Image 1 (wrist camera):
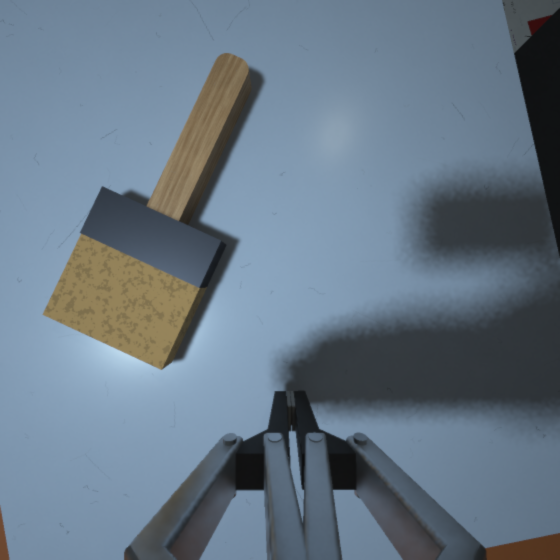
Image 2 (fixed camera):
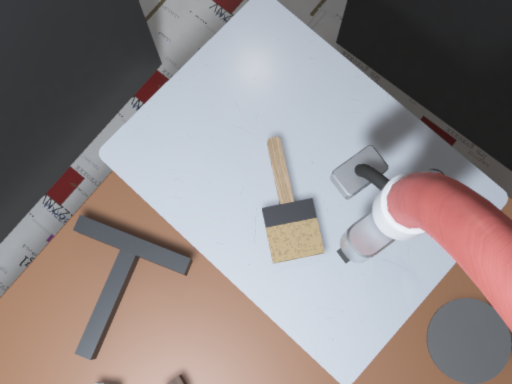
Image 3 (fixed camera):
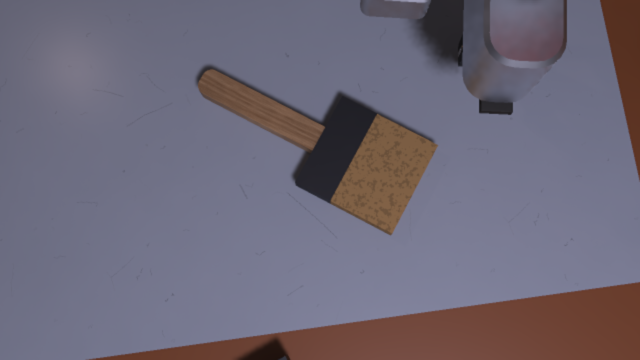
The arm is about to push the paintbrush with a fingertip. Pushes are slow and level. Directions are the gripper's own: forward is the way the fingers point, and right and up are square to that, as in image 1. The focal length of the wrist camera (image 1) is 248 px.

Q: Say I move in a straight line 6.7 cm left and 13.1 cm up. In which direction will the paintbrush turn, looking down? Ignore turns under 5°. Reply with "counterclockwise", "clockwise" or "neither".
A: counterclockwise

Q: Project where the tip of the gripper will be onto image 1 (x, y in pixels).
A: [161, 150]

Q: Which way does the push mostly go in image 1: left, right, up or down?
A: up

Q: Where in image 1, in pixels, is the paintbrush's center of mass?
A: [159, 234]

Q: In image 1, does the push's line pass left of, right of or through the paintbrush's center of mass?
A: Right of it

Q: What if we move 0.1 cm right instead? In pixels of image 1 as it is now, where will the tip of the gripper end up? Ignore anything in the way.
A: [291, 402]
